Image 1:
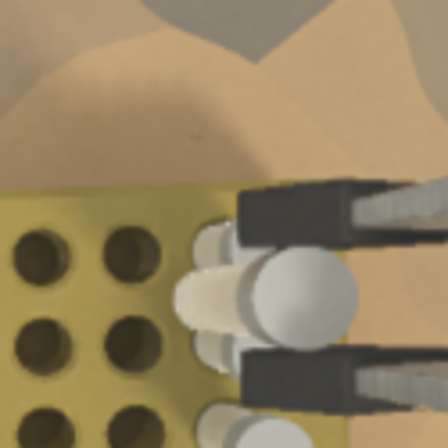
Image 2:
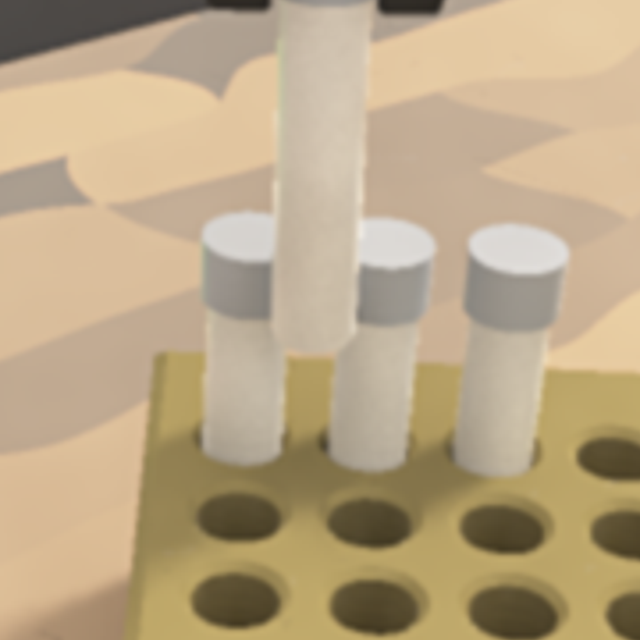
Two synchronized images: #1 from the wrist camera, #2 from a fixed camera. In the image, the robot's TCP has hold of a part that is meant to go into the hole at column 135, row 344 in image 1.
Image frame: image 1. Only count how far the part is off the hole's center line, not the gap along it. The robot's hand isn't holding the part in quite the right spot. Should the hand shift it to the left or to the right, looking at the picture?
It should shift it to the left.

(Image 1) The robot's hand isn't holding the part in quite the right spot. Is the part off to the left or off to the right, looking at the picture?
It's off to the right.

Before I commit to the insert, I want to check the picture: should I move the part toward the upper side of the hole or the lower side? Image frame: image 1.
Move it toward the lower side in the picture.

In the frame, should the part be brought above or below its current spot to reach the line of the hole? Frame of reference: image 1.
Below

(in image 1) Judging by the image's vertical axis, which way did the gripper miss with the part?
Up
